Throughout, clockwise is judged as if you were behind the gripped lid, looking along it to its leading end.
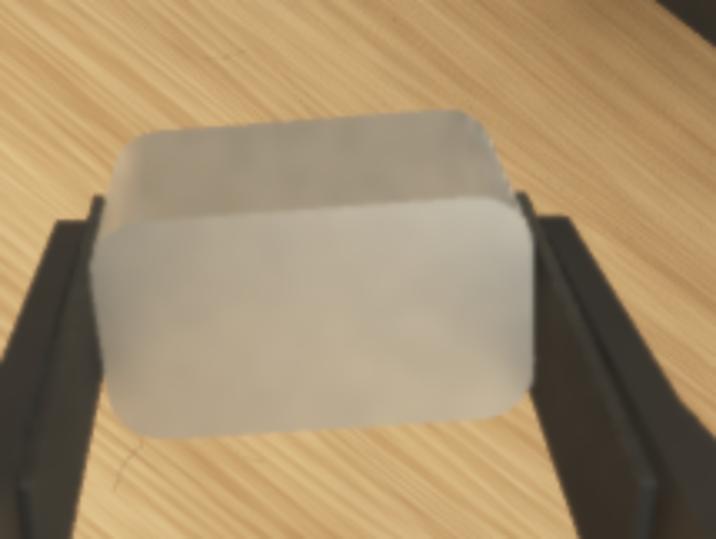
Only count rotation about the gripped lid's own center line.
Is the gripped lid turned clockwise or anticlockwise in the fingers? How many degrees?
Anticlockwise, 4°
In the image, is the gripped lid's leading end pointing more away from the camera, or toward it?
Away
